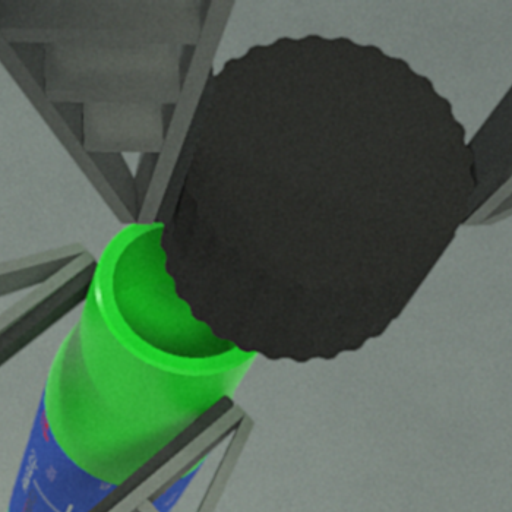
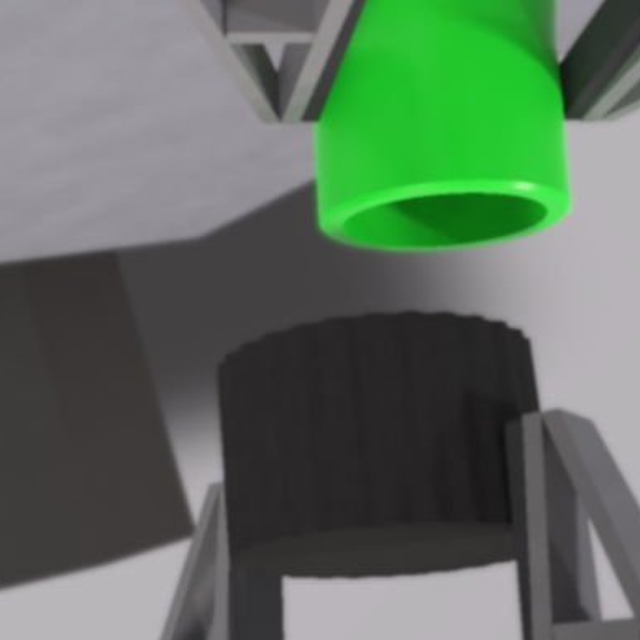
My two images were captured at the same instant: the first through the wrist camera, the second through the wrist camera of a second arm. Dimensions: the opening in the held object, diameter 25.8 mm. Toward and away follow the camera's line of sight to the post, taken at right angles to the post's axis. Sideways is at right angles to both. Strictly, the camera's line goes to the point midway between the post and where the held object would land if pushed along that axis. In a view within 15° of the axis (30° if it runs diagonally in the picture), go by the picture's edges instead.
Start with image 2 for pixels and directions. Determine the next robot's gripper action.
Swing the held object's tail end 3° left and 7° farther from the camera, pivoting on its leading end. Move the held object 7.9 mm right and 5.3 mm closer to the camera. Then slide it straight on.
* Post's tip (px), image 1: (187, 290)
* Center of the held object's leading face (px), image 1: (289, 242)
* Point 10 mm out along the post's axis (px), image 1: (206, 249)
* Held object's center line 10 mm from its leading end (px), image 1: (307, 201)
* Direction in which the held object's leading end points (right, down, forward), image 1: [-0.03, 0.35, 0.94]
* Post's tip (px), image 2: (442, 221)
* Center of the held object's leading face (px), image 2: (370, 362)
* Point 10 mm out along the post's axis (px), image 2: (449, 321)
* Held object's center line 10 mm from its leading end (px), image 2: (380, 459)
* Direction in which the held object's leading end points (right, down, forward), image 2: [-0.03, -0.94, 0.34]
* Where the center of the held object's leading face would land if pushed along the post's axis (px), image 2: (363, 241)
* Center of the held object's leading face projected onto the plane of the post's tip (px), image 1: (259, 294)

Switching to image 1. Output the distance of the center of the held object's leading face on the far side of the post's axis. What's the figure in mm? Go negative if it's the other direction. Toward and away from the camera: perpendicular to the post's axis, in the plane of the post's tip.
4.4

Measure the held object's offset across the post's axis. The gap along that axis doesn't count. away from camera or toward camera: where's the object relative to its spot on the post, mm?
away from camera, 4.4 mm
